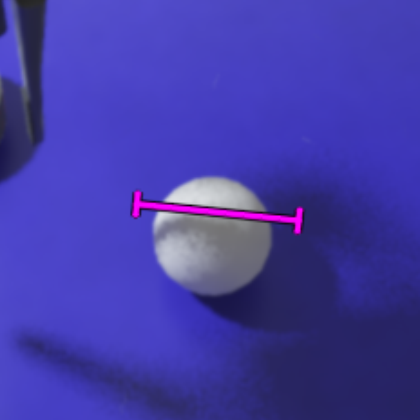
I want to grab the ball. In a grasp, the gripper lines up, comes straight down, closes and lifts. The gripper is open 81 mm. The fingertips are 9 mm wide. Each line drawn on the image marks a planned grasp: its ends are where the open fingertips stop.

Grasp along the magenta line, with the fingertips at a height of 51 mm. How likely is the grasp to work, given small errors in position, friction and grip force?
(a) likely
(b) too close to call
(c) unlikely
c
